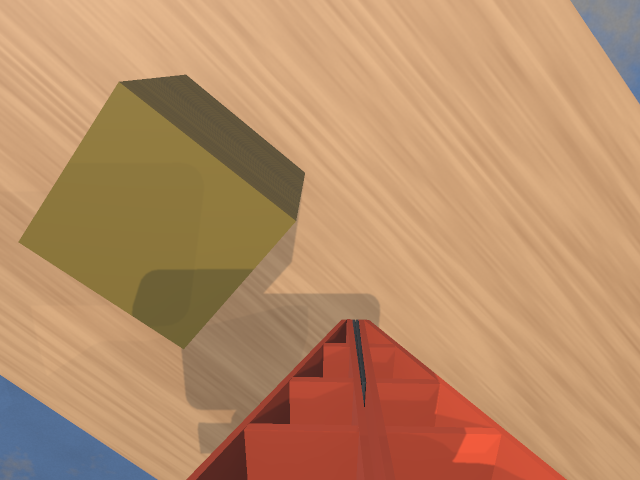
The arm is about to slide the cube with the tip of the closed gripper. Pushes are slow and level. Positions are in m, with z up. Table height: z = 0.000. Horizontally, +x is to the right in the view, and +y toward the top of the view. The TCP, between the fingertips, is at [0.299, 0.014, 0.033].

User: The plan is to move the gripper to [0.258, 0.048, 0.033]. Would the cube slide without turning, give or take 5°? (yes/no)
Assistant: yes

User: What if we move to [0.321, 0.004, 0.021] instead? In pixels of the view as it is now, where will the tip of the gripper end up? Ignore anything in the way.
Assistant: [415, 341]

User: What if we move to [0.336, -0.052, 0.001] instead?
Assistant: [431, 425]

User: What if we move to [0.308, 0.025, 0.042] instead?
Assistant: [391, 324]

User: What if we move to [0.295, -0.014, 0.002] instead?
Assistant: [338, 352]

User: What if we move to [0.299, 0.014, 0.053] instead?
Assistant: [358, 380]
